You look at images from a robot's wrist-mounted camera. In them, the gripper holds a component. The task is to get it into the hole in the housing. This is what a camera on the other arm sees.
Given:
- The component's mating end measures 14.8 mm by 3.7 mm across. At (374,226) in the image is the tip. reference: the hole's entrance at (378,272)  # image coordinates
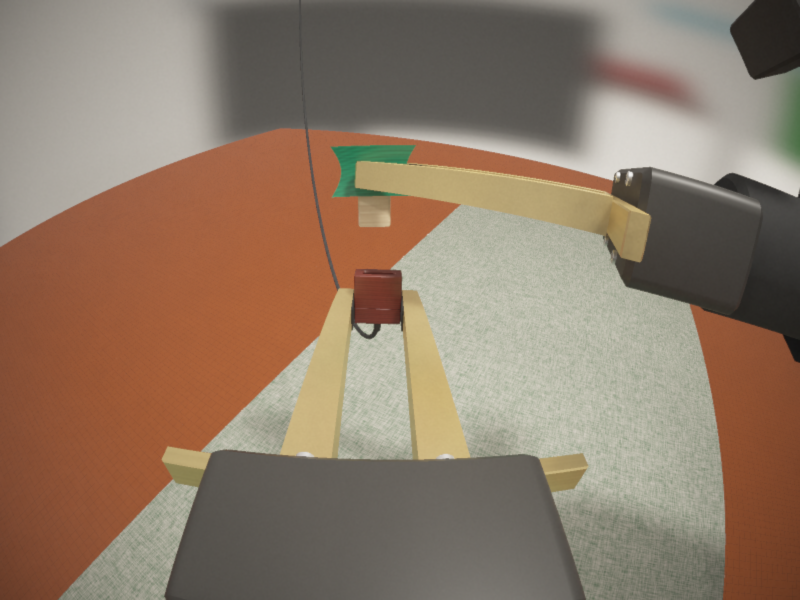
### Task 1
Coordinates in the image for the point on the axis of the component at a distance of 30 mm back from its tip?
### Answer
(373,161)
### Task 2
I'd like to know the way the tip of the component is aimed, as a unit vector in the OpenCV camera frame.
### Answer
[0.00, 0.92, 0.39]
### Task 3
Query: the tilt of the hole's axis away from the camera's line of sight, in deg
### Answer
71 degrees
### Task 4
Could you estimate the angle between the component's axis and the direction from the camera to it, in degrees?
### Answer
78 degrees
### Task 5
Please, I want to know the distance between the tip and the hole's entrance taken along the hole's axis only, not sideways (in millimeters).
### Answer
20.2 mm
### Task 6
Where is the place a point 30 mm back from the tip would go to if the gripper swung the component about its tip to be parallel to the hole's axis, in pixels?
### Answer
(376,162)
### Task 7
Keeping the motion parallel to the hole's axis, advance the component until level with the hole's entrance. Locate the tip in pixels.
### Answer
(373,267)
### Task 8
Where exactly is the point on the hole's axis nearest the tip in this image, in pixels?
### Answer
(379,229)
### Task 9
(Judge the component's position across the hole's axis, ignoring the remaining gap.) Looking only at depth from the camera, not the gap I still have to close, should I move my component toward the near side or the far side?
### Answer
Toward the near side.
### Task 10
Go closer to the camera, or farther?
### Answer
Closer.
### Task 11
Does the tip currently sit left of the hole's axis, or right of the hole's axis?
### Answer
Left
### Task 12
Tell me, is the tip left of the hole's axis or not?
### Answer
Yes
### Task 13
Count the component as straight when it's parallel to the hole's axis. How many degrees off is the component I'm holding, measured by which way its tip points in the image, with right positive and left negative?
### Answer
2°
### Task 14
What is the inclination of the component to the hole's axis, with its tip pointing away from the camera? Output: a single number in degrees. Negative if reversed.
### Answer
0
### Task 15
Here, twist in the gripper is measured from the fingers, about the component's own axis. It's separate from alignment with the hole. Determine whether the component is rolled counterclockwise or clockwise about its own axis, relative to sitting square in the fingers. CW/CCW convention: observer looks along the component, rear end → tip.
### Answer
Counterclockwise
